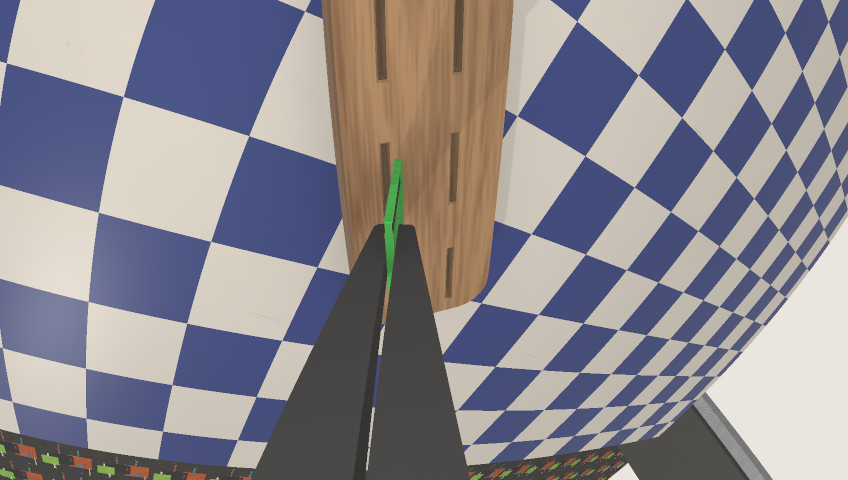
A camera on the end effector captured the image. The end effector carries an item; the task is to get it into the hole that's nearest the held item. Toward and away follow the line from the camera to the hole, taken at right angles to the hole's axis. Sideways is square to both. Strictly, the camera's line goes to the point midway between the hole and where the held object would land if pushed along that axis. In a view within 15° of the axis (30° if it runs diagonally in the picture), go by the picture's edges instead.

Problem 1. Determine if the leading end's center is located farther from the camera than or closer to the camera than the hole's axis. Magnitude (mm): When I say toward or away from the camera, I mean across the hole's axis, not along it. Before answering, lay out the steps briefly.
Leading end at (399, 193), hole at (387, 181)
Gap along the axis ≈ 1.8 mm
Pushed straight in, it lands at (398, 190)
Its miss has a component of 13.5 px farther from the camera
Scale that way ≈ 2.77 px/mm
Offset = 13.5 / 2.77 = 4.9 mm
Answer: Farther, 4.9 mm

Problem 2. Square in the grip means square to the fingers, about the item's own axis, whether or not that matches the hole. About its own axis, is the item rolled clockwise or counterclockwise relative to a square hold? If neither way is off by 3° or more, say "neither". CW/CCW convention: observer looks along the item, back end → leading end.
neither

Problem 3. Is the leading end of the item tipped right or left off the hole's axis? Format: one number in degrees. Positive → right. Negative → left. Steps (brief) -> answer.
Leading end at (399, 193)
30 mm back along its center line: (391, 257)
If it were straight, that would be at (434, 253)
The difference has a component of 39.3 px left
At about 4.03 px/mm, that's 39.3 / 4.03 = 9.8 mm
Its back end leans asin(9.8 / 30) = 19° that way, so its leading end points right
Answer: 19

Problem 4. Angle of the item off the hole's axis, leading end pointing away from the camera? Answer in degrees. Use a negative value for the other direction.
9

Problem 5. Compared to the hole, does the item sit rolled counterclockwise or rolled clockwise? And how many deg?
0°
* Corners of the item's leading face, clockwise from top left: (395, 157), (402, 158), (404, 226), (397, 226)
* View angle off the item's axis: 32°
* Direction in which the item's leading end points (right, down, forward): [0.02, -0.61, 0.79]
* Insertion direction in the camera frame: [-0.33, -0.58, 0.74]
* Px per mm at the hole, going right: 3.4
